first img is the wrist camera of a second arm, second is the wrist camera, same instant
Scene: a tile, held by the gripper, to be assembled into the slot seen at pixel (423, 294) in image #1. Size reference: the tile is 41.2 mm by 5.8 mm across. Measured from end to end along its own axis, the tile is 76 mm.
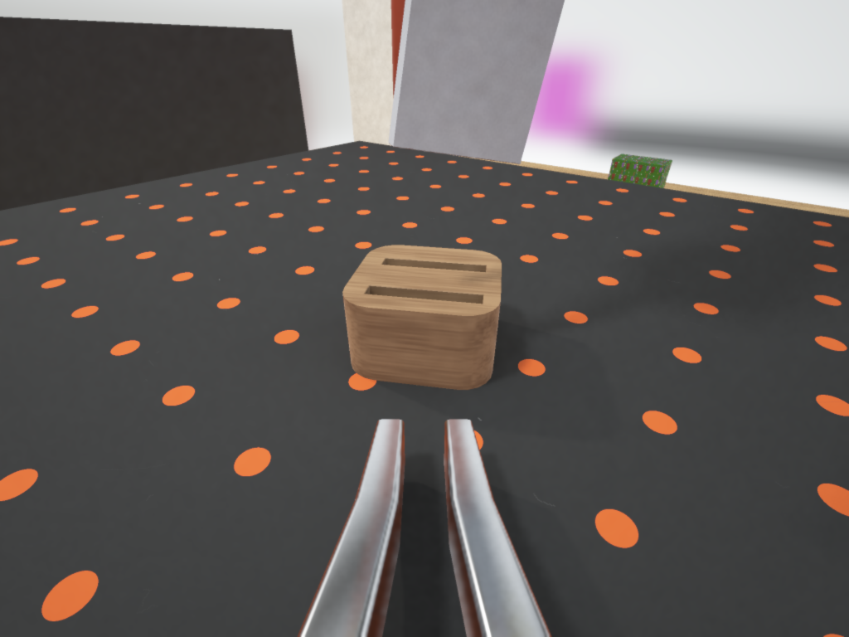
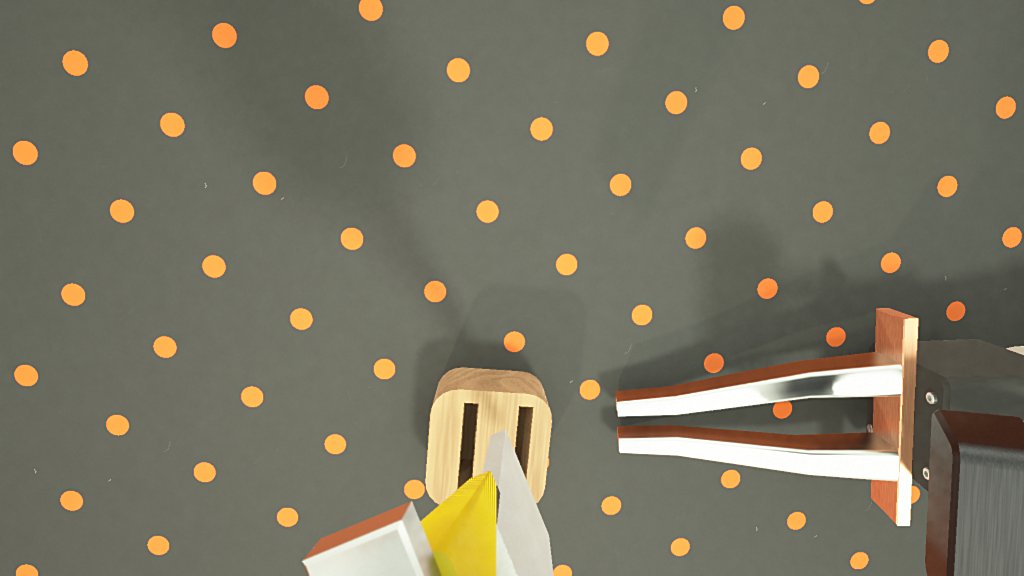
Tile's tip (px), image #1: [456, 154]
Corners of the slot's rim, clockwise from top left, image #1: [369, 285], [483, 294], [482, 303], [364, 293]
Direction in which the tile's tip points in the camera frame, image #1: [-0.17, 0.86, 0.49]
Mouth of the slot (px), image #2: [522, 450]
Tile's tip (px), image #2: [519, 485]
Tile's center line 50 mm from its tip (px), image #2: [519, 554]
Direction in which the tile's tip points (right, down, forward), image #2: [0.00, 0.02, 1.00]
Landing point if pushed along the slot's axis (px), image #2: [513, 430]
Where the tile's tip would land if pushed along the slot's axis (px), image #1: [451, 289]
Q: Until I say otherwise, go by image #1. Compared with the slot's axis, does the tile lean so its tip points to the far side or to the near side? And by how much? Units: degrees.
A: Near side, 3°
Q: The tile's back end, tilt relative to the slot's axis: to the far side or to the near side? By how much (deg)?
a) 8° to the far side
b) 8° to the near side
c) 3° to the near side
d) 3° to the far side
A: d
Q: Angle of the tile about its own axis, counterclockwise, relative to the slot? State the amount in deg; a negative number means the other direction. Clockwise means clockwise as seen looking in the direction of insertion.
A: 27
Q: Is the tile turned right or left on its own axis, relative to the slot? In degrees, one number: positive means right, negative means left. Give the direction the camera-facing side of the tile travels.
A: 27
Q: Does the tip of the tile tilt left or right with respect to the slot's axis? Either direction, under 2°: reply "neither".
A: Left
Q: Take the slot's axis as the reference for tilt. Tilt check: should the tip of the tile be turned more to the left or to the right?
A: right
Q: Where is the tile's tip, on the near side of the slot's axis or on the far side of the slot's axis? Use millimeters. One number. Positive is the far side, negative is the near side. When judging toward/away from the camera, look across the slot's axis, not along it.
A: 3.5
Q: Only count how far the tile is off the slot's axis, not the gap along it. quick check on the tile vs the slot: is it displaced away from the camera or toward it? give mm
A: away from the camera, 3.5 mm
